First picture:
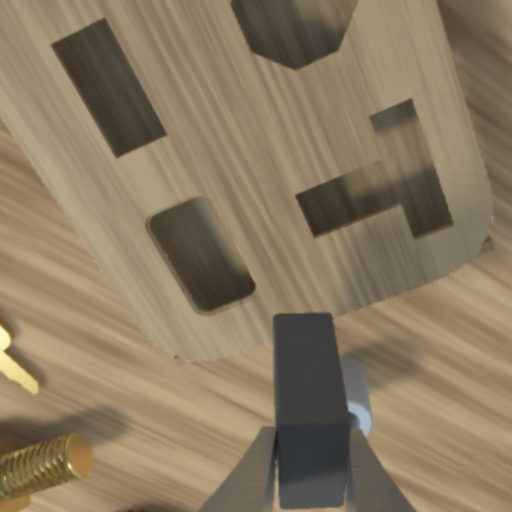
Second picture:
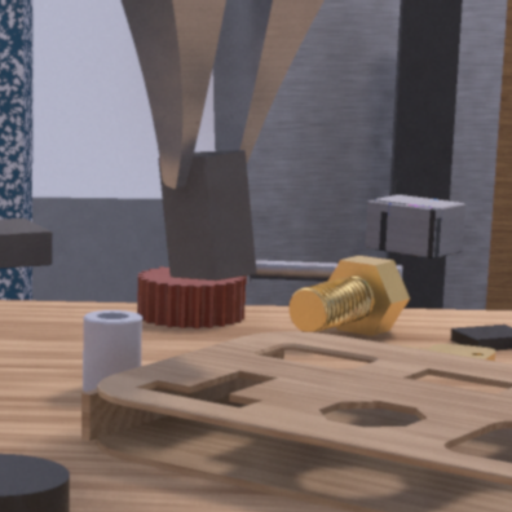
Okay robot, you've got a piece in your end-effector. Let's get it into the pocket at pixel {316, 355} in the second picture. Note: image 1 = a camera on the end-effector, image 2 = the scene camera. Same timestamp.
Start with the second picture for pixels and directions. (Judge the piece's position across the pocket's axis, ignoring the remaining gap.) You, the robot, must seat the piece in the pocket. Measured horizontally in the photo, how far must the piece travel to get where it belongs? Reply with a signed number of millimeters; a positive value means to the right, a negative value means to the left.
+31.0 mm

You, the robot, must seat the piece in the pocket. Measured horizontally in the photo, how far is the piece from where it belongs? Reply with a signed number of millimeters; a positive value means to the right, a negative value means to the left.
-31.0 mm

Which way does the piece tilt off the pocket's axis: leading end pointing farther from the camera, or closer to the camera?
closer

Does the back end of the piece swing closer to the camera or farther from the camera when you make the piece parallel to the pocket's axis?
closer

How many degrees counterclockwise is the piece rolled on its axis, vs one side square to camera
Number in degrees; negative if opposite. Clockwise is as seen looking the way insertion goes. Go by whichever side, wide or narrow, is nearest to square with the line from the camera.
30

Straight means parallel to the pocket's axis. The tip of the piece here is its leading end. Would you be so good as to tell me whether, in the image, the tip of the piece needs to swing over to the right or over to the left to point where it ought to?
It needs to swing 7° over to the left.

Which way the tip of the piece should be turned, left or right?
It should be turned to the left.

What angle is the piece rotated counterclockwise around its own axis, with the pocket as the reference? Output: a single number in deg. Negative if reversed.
-24

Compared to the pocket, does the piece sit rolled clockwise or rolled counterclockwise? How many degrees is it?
clockwise, 24 deg
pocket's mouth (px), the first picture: (203, 258)
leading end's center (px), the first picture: (301, 355)
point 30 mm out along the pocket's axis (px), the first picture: (186, 313)
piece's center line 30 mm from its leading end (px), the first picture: (311, 448)
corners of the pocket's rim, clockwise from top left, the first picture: (143, 220), (206, 193), (259, 294), (200, 316)
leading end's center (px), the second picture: (212, 275)
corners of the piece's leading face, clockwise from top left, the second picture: (168, 277), (209, 270), (258, 273), (216, 281)
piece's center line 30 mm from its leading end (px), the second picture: (202, 173)
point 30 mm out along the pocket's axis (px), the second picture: (320, 255)
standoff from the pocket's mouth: 23.6 mm
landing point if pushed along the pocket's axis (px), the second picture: (210, 354)
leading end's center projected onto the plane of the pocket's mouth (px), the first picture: (301, 309)

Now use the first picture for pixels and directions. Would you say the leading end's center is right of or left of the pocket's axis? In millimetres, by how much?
right, 28.7 mm

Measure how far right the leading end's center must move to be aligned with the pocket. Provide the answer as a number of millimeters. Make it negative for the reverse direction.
-28.7

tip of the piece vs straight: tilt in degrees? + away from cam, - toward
-7°
